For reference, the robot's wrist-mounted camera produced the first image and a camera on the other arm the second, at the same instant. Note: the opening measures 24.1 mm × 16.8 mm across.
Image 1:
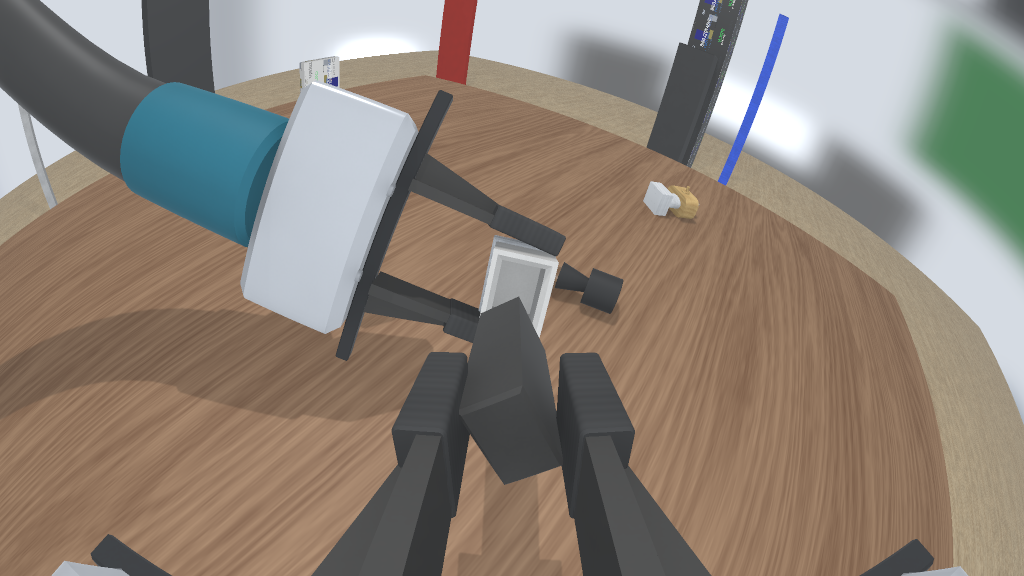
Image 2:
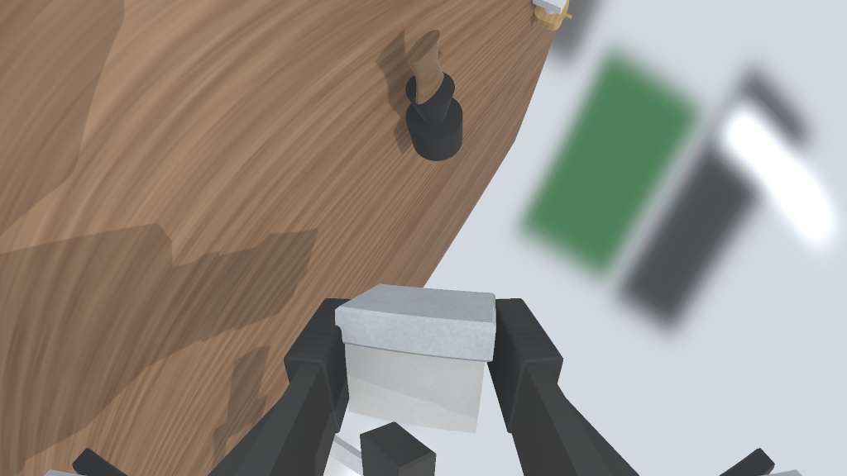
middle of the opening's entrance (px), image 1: (517, 296)
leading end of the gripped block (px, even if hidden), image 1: (513, 331)
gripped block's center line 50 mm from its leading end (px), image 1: (512, 415)
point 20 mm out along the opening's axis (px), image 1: (517, 313)
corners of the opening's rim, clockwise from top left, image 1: (502, 260), (546, 270), (531, 329), (489, 321)
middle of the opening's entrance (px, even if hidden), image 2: (420, 399)
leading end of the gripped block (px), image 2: (396, 442)
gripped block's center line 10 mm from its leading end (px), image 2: (396, 463)
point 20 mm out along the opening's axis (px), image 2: (418, 450)
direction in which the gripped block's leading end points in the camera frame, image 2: [0.04, -1.00, -0.07]
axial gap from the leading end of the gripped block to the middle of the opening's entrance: 18.6 mm
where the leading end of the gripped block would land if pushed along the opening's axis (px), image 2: (396, 394)
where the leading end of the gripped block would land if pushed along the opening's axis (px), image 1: (513, 313)

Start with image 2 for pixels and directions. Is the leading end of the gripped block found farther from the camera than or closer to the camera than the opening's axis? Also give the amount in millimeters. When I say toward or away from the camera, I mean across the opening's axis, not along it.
farther, 2.0 mm

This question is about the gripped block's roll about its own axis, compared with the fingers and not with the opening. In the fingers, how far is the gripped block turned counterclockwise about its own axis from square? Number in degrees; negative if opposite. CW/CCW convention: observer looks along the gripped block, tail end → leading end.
25

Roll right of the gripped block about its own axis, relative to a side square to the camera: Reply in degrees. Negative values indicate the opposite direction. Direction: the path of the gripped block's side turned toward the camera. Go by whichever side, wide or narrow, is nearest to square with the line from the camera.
36

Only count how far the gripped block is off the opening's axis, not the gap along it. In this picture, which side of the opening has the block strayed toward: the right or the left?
It has strayed toward the left.

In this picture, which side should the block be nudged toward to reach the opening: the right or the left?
It should be nudged toward the right.

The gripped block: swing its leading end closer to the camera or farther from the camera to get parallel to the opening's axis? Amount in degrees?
0°

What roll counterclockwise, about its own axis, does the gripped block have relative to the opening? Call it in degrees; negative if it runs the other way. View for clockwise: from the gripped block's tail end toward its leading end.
38
